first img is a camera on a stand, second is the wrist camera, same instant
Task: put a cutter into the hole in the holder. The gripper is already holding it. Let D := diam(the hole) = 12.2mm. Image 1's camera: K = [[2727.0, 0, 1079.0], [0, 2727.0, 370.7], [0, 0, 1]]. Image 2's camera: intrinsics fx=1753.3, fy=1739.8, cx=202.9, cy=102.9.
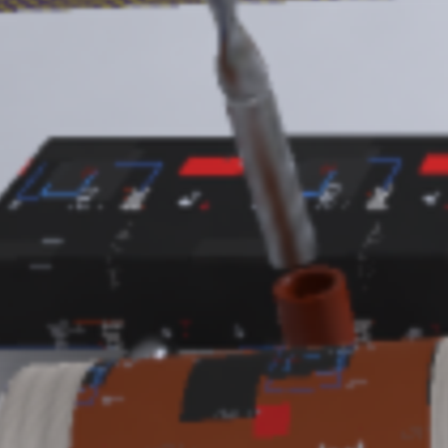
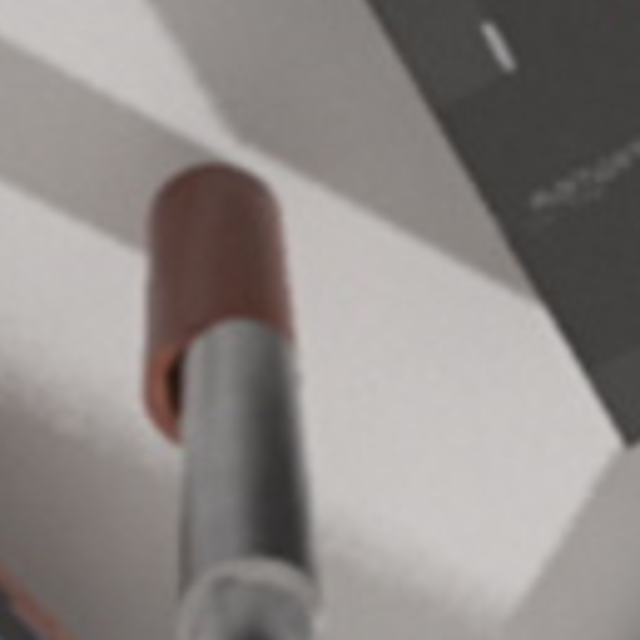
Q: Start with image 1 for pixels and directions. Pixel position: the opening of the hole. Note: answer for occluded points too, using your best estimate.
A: (308, 283)

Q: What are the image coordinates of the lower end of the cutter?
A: (295, 260)

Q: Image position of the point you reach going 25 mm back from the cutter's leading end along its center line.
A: (268, 166)

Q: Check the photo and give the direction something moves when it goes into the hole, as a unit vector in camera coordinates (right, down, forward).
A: [0.03, 0.85, 0.52]

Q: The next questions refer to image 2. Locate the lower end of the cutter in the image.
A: (241, 368)

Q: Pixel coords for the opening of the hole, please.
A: (222, 390)

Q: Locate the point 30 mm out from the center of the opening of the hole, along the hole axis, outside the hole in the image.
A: (230, 580)

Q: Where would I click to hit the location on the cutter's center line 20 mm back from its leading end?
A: (245, 471)

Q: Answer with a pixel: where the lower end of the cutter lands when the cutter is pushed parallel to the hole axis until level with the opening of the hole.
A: (240, 346)

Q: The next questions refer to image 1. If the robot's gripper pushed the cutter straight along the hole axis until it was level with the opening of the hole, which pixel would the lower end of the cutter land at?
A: (299, 275)

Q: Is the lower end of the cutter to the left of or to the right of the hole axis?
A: left

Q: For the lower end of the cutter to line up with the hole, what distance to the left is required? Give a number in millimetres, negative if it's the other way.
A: -1.9

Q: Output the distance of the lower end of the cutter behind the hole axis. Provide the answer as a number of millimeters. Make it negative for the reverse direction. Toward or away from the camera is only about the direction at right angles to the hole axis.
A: 5.2

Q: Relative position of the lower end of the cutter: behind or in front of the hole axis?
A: behind

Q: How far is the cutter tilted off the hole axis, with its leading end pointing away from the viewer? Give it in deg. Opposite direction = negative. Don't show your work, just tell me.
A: -4

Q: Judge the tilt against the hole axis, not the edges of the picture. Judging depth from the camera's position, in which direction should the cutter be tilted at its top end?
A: Toward the camera's position

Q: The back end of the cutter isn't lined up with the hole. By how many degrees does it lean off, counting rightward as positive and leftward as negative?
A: -4°

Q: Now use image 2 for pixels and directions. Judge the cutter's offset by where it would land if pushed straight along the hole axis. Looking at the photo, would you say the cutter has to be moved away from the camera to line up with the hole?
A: Yes

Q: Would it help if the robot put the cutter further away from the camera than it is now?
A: Yes

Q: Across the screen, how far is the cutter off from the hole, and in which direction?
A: 2.0 mm to the right

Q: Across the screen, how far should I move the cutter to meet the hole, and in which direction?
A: 2.0 mm to the left
